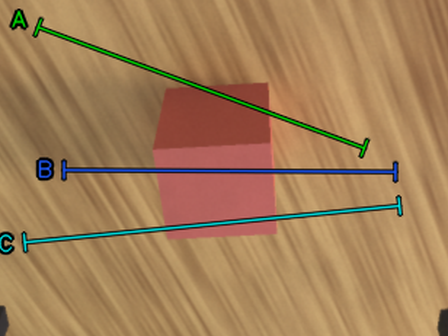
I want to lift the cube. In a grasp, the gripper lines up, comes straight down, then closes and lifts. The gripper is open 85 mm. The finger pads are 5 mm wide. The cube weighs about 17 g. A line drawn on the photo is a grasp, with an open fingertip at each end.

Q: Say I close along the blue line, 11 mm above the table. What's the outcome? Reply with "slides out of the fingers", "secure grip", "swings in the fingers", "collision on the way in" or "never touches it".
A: secure grip
